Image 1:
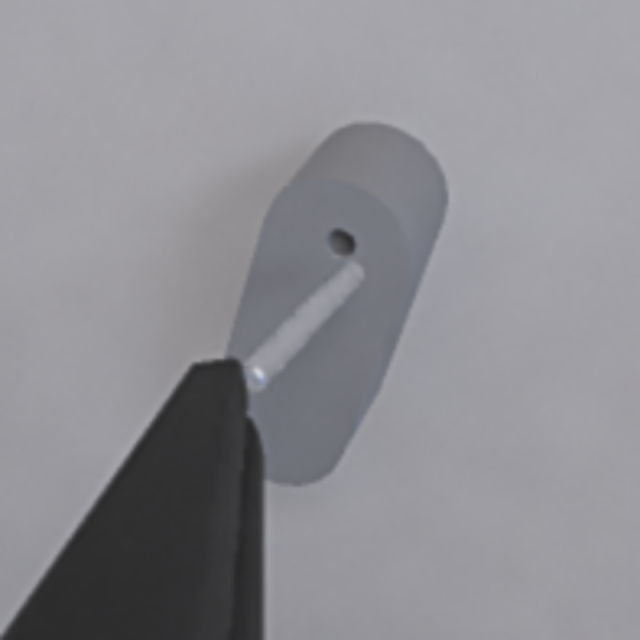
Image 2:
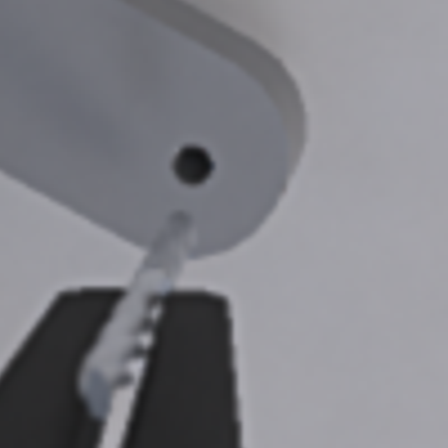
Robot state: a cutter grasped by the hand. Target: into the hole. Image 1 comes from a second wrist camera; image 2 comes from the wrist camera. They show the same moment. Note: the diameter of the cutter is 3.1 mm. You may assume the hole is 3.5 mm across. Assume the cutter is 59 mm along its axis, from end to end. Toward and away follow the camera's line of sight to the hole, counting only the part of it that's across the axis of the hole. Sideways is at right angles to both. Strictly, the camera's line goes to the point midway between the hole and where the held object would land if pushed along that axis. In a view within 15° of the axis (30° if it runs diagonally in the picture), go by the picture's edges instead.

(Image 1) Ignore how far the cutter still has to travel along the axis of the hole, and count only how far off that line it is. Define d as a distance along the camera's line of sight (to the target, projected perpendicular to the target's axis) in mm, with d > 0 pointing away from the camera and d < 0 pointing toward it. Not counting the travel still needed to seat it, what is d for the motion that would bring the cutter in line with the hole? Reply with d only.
2.9
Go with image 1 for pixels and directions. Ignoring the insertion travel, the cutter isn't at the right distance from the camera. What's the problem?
It's too close to the camera.
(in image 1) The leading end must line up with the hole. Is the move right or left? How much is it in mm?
left, 3.0 mm
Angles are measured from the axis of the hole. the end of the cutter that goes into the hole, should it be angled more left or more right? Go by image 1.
left
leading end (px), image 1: (352, 272)
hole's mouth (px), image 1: (340, 243)
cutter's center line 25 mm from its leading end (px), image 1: (257, 372)
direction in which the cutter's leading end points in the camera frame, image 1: [0.36, -0.45, 0.82]
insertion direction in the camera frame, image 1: [0.30, -0.52, 0.80]
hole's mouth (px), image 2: (192, 165)
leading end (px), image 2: (180, 228)
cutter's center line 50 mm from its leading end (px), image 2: (116, 357)
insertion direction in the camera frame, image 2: [0.06, -0.22, 0.97]
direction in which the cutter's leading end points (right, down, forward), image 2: [-0.02, -0.17, 0.99]
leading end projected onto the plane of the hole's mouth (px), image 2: (194, 211)
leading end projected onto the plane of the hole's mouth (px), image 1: (372, 241)
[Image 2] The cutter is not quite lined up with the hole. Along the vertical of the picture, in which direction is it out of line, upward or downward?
Downward
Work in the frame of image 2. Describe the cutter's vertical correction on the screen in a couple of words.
Move it up
